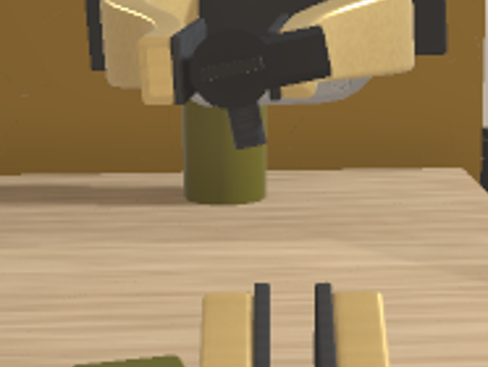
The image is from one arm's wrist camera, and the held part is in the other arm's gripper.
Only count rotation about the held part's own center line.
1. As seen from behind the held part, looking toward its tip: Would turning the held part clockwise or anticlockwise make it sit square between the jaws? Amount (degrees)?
Anticlockwise, 9 degrees

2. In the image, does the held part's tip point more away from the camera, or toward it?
Toward

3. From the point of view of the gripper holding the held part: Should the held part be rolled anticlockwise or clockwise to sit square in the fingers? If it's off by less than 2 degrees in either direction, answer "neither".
Anticlockwise

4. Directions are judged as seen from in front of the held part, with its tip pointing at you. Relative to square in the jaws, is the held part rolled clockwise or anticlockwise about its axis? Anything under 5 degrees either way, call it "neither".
Anticlockwise
